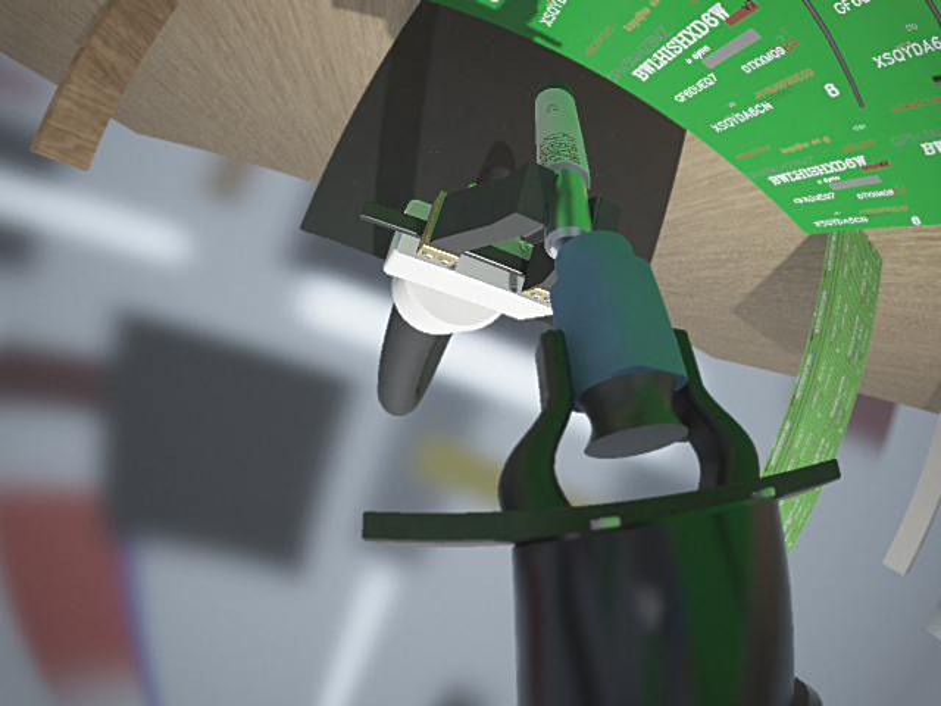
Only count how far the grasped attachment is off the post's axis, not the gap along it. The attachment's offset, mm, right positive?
7 mm
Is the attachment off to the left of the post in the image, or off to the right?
It's off to the right.
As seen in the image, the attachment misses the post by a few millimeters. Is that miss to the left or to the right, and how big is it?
To the right, 7 mm
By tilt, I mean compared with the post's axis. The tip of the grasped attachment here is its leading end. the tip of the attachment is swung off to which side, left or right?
left
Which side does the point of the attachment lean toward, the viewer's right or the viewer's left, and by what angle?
The viewer's left, 7°
